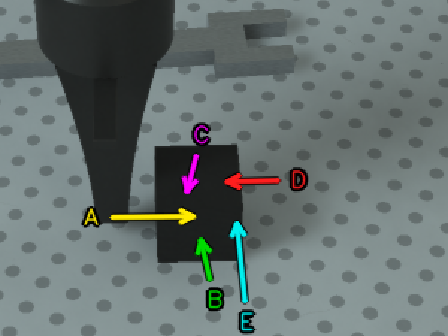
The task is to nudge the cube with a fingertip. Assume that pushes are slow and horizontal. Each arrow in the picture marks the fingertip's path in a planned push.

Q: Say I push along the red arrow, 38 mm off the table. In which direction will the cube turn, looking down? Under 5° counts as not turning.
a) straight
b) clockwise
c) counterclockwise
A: a
